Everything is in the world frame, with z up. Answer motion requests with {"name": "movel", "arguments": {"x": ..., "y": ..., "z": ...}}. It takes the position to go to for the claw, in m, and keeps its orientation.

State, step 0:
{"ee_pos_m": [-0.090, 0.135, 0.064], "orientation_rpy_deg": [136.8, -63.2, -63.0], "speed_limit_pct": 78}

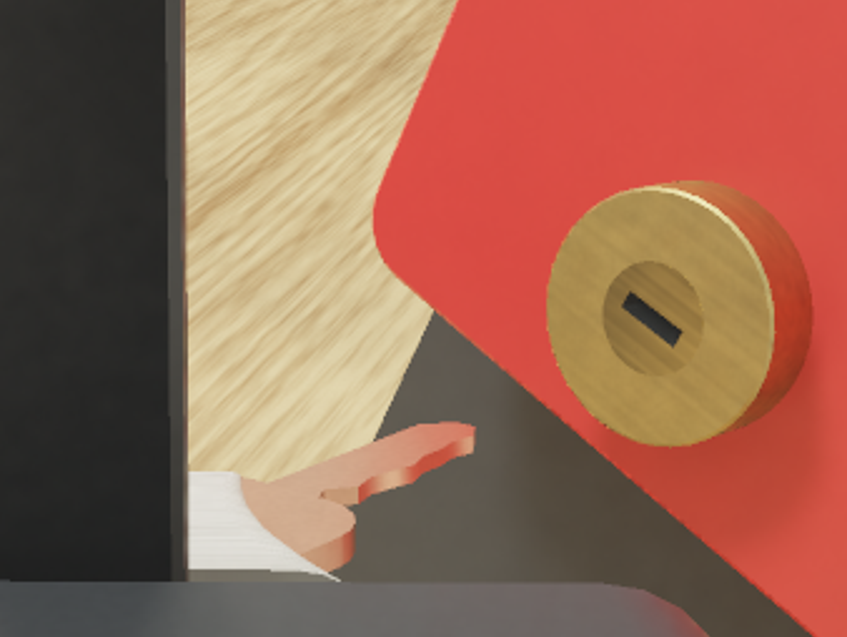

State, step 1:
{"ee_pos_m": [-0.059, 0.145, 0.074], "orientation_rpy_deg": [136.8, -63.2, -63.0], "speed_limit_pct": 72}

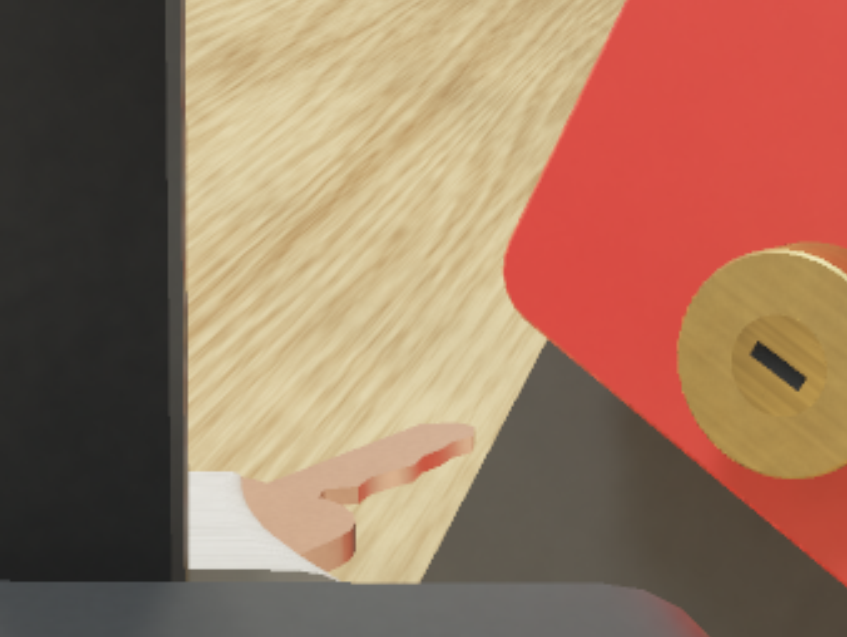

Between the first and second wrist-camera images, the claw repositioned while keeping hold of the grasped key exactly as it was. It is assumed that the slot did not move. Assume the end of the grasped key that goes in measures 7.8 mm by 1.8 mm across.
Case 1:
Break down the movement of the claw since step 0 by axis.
[0.031, 0.010, 0.010]
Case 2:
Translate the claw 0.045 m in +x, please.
{"name": "movel", "arguments": {"x": -0.014, "y": 0.145, "z": 0.074}}
